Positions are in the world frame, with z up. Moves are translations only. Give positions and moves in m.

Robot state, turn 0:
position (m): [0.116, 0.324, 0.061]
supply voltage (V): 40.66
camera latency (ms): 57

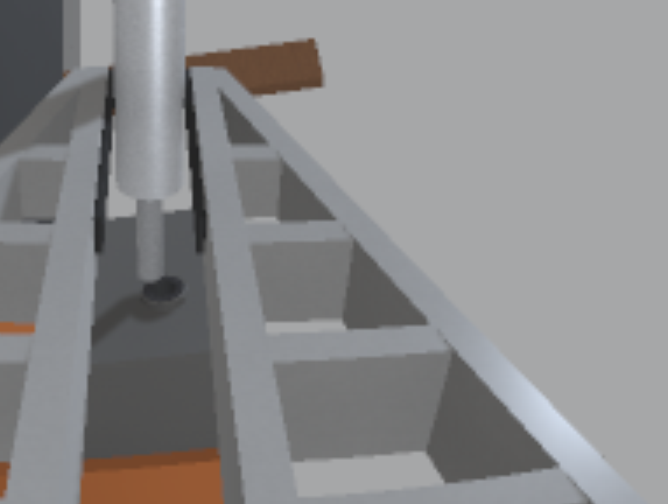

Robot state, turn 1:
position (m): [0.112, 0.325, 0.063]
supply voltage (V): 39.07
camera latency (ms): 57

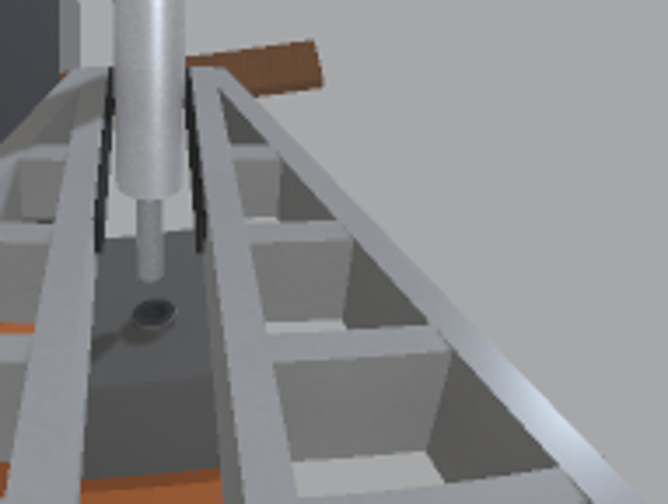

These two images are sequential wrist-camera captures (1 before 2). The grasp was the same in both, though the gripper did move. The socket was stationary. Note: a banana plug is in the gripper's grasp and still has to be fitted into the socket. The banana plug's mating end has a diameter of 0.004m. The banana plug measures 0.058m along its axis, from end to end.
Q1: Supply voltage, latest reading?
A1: 39.07 V

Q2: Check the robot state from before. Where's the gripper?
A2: [0.112, 0.325, 0.063]

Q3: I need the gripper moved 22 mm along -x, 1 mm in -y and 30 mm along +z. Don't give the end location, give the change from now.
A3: [-0.022, -0.001, 0.030]
